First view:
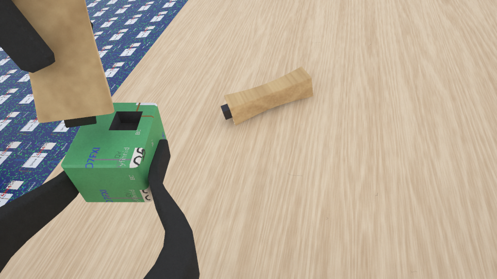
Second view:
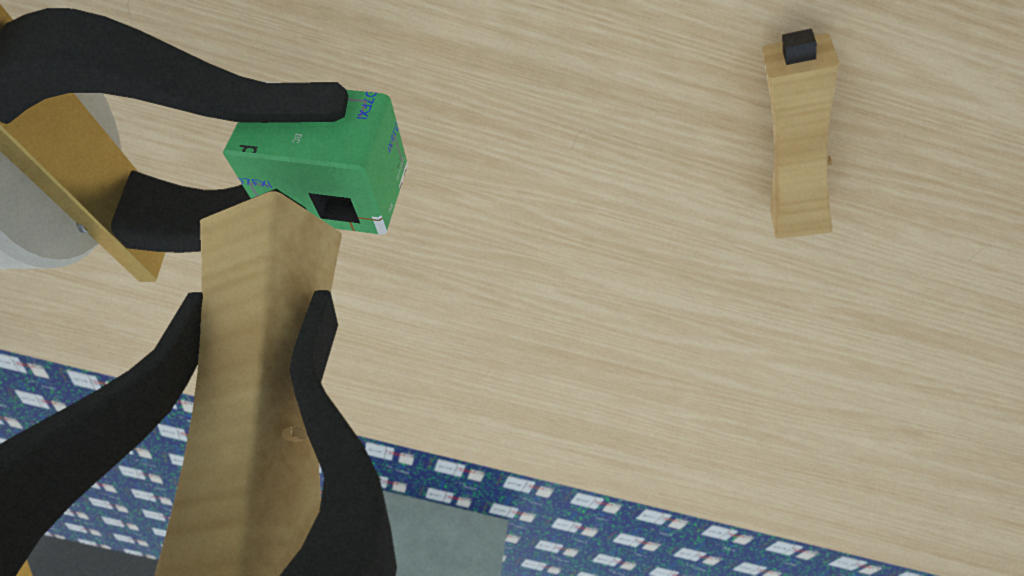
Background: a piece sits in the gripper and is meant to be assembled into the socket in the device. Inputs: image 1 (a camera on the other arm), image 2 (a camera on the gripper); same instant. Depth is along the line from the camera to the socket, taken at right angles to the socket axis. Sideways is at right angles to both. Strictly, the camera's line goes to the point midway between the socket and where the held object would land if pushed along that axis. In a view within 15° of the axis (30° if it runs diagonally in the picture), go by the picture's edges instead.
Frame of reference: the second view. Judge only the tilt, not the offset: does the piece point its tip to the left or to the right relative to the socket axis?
Left

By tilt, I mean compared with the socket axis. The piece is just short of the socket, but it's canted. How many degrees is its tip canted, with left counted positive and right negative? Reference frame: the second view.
+14°

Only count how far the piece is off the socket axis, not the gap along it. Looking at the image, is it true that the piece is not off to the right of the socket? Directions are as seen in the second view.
Yes

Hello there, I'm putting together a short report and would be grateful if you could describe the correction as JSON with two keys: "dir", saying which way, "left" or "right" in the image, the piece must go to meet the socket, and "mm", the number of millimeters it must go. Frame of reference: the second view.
{"dir": "right", "mm": 12}

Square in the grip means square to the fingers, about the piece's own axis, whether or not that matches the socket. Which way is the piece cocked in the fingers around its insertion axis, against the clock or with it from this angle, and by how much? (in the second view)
Against the clock, 26°

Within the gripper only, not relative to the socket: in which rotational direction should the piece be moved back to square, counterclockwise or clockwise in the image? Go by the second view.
Clockwise

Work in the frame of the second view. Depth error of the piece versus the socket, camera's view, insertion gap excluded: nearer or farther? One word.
nearer

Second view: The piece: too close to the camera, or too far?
Too close

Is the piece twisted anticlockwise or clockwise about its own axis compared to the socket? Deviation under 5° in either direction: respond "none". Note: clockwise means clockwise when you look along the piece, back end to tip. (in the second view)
Anticlockwise

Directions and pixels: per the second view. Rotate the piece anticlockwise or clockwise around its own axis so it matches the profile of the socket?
Clockwise
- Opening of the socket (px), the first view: [126, 120]
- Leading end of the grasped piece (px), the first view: [81, 119]
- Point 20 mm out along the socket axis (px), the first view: [109, 76]
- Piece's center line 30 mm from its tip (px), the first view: [59, 29]
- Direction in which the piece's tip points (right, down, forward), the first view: [-0.07, 0.84, 0.54]
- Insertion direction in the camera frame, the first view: [0.00, 0.68, 0.73]
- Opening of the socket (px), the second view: [334, 208]
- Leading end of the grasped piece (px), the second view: [275, 204]
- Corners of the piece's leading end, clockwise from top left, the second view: [245, 200], [276, 188], [305, 207], [275, 218]
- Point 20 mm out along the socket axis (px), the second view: [308, 280]
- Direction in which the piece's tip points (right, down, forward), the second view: [-0.08, -0.90, 0.43]
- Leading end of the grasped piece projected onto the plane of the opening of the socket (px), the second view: [287, 175]
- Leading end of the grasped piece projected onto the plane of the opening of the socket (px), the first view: [90, 135]

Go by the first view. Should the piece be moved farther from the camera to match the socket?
Yes

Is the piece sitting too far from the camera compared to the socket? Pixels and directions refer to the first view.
No
